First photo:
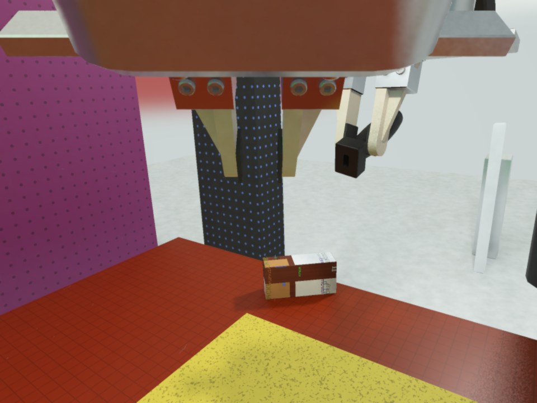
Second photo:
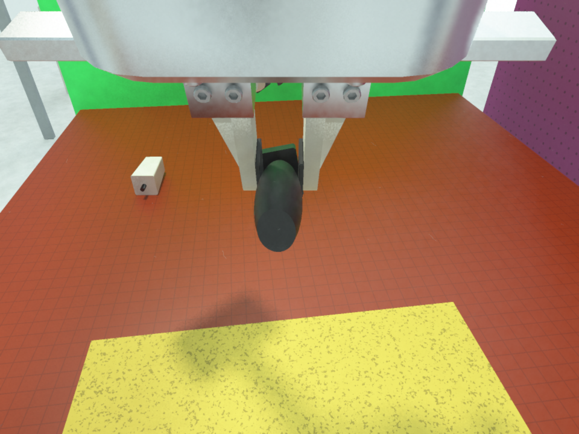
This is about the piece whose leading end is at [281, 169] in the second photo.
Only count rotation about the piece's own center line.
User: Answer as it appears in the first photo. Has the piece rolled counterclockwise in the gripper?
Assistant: no

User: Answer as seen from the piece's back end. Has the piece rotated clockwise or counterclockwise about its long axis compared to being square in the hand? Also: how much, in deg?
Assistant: 11 degrees counterclockwise

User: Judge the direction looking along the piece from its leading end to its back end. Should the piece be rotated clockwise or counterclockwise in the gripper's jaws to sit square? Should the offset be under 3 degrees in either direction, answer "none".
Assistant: counterclockwise

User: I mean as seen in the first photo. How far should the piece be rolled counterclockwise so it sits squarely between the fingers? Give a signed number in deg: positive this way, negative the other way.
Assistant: 11
